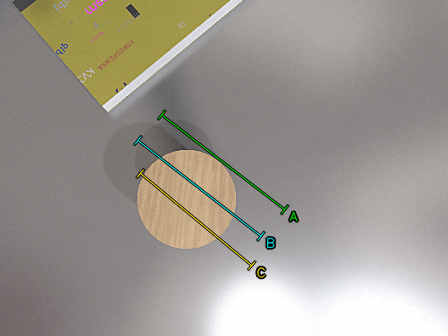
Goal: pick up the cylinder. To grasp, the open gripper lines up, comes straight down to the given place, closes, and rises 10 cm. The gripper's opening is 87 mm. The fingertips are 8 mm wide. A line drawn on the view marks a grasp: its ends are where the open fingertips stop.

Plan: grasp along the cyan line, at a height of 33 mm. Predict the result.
It's held firmly, and lifts cleanly.
